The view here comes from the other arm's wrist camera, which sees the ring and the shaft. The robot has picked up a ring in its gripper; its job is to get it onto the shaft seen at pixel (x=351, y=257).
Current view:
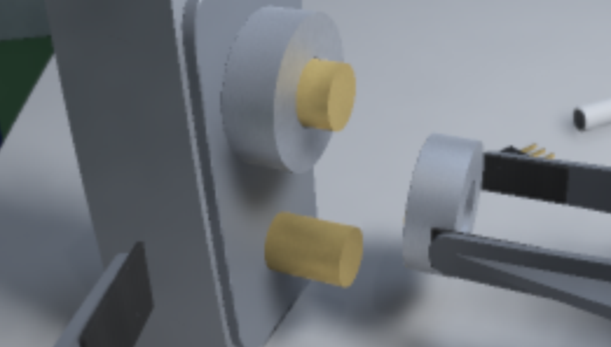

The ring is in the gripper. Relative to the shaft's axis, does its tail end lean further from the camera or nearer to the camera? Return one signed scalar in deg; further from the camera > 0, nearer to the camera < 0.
4.8

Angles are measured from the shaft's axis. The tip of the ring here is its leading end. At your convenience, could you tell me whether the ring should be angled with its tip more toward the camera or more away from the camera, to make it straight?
Away

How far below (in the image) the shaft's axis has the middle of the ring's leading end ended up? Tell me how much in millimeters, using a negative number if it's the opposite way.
-19.8

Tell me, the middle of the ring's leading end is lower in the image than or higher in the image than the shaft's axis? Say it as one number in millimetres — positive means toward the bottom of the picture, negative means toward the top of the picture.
-19.8

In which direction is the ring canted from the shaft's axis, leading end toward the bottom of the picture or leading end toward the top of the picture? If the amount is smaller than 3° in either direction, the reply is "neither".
neither

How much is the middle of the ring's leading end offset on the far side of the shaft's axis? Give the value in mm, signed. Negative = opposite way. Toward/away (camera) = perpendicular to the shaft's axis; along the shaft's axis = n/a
18.1

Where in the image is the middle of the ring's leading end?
[421, 200]

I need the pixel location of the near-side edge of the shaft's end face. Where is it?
[340, 256]

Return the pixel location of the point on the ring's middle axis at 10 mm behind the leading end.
[454, 207]

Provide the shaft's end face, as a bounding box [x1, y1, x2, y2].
[339, 226, 363, 287]

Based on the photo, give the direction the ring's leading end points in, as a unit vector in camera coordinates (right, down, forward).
[-0.96, -0.17, 0.20]

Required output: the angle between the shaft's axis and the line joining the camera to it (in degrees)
70.6°

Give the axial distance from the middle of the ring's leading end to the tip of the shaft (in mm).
11.5 mm

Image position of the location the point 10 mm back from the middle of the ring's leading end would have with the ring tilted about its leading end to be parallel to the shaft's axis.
[453, 206]

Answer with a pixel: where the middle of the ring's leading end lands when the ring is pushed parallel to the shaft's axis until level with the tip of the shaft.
[384, 193]

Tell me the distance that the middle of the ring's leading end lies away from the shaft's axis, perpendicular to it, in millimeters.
26.9 mm
